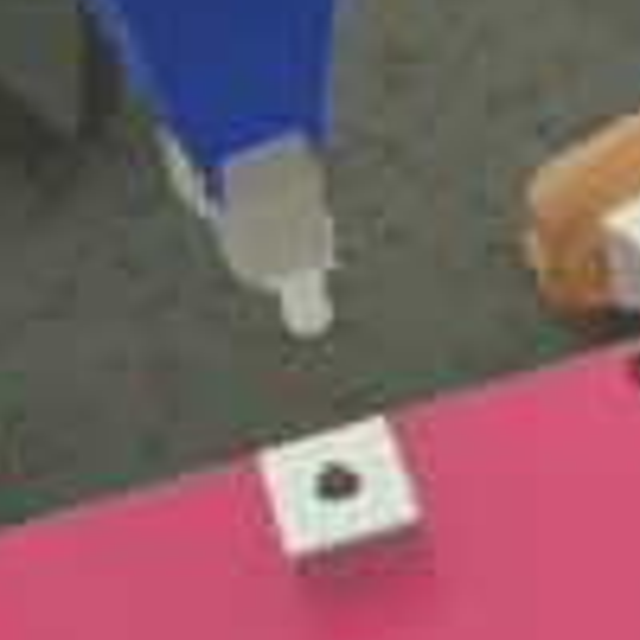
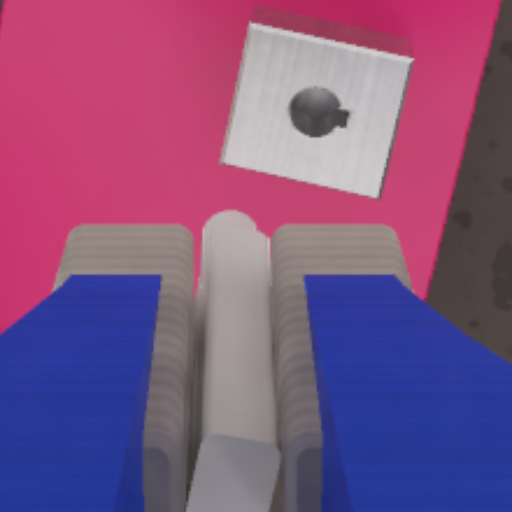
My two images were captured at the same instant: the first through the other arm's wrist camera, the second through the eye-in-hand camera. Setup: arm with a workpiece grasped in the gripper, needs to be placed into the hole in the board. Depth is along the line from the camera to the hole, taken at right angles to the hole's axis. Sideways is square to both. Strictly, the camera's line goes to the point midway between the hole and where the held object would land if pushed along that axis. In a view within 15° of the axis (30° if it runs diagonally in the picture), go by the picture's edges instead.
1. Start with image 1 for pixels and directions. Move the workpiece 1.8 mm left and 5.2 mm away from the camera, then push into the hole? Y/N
No. Tilt the workpiece's rear end 5 degrees towards the camera, pivoting on its tip. Then make that move, and push it straight in.
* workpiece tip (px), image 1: (310, 320)
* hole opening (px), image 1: (337, 483)
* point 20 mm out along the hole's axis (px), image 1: (297, 343)
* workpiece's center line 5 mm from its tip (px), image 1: (298, 279)
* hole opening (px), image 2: (315, 113)
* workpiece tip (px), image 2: (230, 236)
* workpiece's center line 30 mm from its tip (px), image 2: (229, 481)
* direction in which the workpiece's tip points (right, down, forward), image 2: [0.00, -0.19, 0.98]
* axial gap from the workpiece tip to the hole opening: 27.2 mm
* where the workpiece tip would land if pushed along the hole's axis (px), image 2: (256, 118)
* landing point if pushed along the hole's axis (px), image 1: (365, 513)
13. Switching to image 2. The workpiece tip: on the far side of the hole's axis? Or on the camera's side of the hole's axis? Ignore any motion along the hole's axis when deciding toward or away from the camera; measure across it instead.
far side
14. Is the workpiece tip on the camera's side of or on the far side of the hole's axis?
far side
